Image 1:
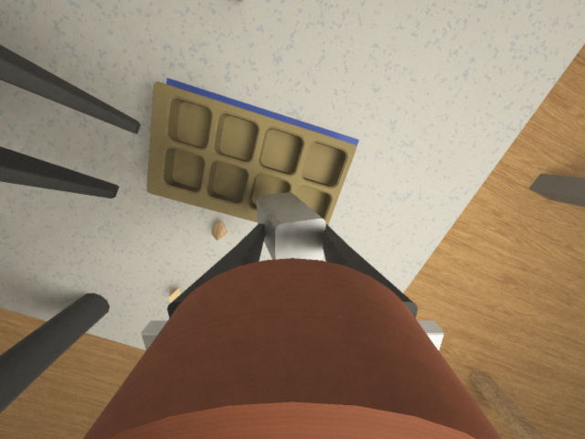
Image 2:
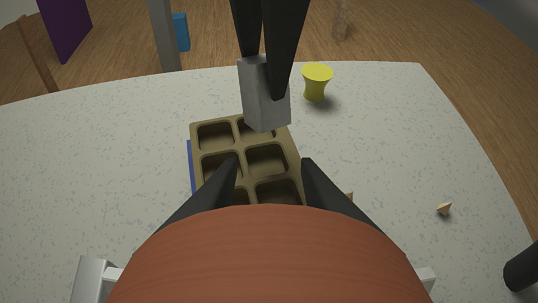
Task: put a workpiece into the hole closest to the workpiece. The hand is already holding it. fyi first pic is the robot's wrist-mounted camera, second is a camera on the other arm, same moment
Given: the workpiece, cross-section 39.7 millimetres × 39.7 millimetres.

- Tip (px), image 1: (276, 212)
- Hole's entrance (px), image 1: (269, 195)
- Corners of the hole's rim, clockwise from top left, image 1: (255, 172), (291, 183), (281, 216), (247, 207)
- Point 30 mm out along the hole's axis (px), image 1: (266, 201)
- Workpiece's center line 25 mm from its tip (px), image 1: (283, 221)
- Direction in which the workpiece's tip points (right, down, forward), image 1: [-0.33, -0.39, 0.86]
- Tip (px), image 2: (267, 122)
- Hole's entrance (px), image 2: (266, 158)
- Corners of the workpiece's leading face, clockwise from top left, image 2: (242, 121), (273, 111), (293, 123), (260, 134)
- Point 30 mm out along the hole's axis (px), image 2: (266, 141)
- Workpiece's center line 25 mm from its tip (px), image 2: (265, 100)
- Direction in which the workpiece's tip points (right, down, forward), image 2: [0.08, 0.86, 0.51]
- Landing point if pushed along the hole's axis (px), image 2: (267, 149)
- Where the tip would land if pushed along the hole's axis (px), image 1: (278, 201)

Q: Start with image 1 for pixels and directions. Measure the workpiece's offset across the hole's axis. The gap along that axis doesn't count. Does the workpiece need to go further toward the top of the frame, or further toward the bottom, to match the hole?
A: Further toward the top

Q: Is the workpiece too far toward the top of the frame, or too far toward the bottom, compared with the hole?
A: Too far toward the bottom

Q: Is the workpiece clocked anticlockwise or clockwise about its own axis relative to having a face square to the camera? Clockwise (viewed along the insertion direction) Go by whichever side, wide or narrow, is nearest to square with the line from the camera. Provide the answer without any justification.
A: Clockwise

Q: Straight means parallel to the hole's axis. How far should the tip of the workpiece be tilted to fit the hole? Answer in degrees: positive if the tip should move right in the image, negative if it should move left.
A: +20°

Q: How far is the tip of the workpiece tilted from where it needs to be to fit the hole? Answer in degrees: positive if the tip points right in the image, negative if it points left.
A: -20°

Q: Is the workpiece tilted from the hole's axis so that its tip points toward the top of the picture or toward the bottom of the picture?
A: Up

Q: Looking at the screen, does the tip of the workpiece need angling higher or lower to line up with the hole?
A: Lower

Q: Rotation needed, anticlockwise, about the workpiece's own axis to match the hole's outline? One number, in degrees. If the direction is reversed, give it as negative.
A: -16

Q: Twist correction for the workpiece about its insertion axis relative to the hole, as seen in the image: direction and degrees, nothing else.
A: clockwise 16°
